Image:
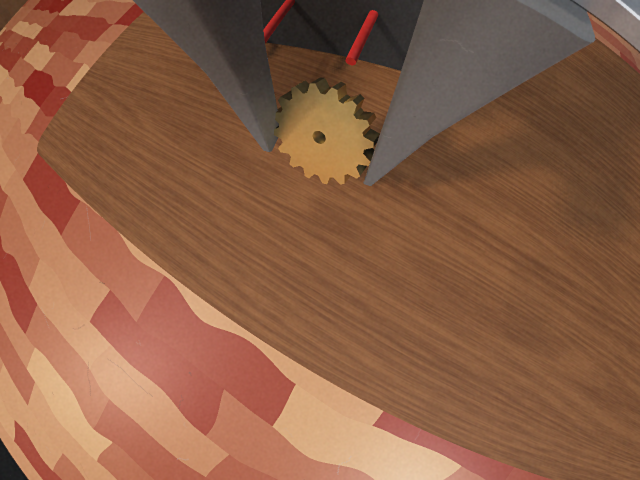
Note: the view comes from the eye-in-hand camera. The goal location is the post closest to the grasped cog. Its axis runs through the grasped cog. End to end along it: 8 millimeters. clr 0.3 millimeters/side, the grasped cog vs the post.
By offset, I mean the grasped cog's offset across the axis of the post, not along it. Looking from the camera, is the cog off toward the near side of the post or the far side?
Far side
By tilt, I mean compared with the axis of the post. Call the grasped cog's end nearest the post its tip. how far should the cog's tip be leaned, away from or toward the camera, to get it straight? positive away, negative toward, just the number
-27°
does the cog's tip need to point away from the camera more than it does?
no
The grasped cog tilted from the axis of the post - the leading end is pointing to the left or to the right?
Right
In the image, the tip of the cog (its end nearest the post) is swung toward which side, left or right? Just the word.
right
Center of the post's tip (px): (350, 61)
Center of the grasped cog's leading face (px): (327, 129)
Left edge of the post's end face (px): (345, 59)
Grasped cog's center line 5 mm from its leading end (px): (322, 134)
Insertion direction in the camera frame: [0.35, -0.92, 0.19]
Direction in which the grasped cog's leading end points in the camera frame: [0.45, -0.65, 0.62]
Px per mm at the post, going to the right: 2.1
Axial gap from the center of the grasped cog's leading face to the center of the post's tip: 40.0 mm
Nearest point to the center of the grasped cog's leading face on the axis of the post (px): (321, 124)
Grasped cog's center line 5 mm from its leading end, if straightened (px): (323, 138)
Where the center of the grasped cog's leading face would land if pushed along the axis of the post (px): (355, 65)
